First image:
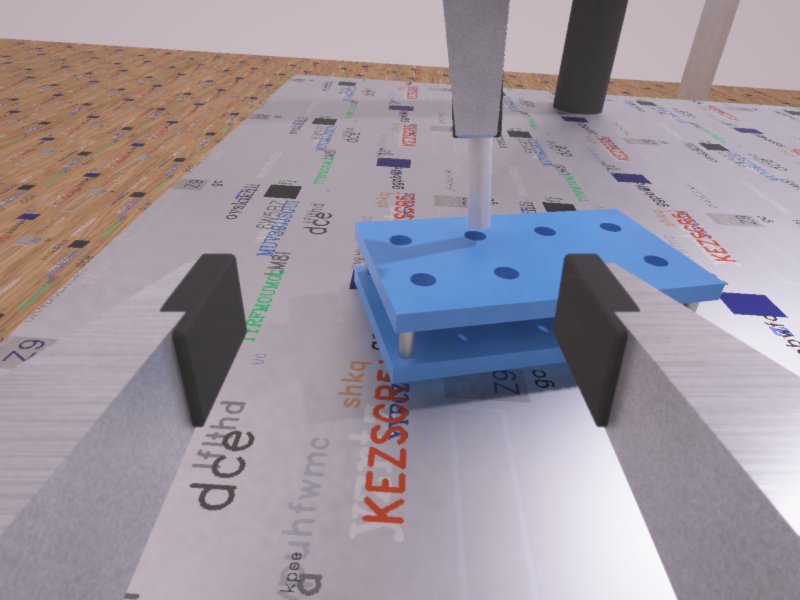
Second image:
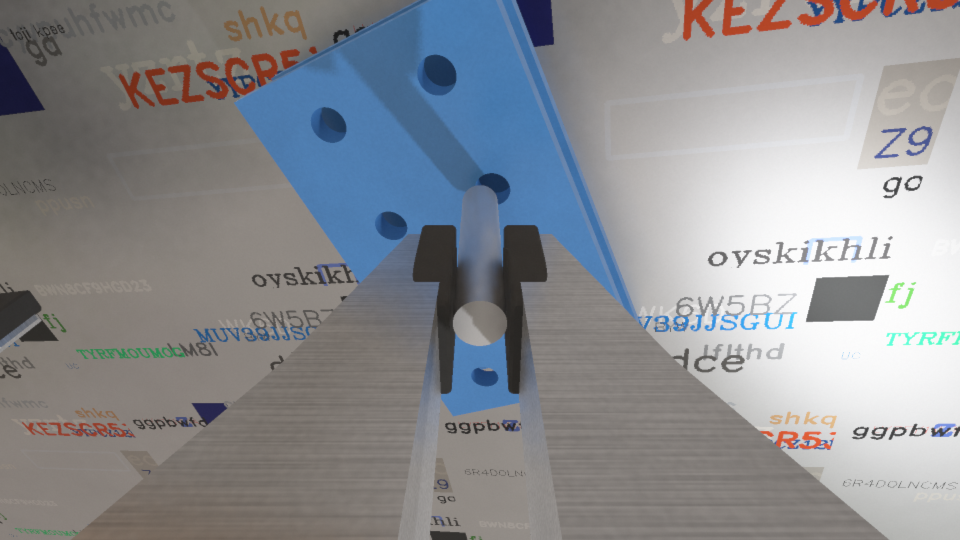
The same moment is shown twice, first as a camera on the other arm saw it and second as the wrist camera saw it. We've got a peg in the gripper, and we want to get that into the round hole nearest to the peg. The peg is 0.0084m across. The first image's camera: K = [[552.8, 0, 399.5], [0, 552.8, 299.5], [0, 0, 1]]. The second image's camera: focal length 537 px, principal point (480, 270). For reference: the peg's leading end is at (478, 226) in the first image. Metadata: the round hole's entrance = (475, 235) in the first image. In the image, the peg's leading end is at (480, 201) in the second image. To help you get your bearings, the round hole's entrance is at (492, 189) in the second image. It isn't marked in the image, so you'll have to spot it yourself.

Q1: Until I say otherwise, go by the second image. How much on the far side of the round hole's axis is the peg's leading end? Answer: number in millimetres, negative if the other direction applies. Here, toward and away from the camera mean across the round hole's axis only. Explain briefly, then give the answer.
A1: The second image: tip at (480, 201), round hole at (492, 189)
The first image: tip at (478, 226), round hole at (475, 235)
Let g be the gap along the axis, d the offset away from the second image's camera, and s the offset to the right in the second image
s ≈ -2.1 mm
In the second image it looks 3.6 mm out along the axis: 0.47 g + 0.88 d + 0.02 s = 3.6
In the first image it looks 3.6 mm out along the axis: 0.91 g - 0.1 d + 0.4 s = 3.6
Solving: g = 5.0 mm, d = 1.4 mm
=> 1.4

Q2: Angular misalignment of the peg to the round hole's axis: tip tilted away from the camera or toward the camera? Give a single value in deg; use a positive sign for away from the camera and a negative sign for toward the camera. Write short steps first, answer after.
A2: Tip at (480, 201)
50 mm back along its center line: (480, 317)
If it were straight, that would be at (439, 346)
The difference has a component of 34.8 px toward the camera
At about 4.53 px/mm, that's 34.8 / 4.53 = 7.7 mm
Its tail end leans asin(7.7 / 50) = 9° that way, so its tip points away from the camera
=> 9

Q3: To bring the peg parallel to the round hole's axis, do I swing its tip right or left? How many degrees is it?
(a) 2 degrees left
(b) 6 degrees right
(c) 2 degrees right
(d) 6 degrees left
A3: b

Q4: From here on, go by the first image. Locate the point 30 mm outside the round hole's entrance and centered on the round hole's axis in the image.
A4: (485, 159)

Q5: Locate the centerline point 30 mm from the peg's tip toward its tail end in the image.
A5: (479, 144)

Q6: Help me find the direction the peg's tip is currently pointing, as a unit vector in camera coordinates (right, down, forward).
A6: [0.04, 0.92, 0.39]

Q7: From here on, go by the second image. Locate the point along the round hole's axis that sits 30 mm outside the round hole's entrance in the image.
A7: (475, 257)

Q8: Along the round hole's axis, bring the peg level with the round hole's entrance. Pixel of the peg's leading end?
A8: (482, 192)

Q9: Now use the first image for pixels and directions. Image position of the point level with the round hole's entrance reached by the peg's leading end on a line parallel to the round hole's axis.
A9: (477, 238)

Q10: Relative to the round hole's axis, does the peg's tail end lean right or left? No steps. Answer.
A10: Left

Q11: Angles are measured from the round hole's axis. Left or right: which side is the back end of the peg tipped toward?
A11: Left
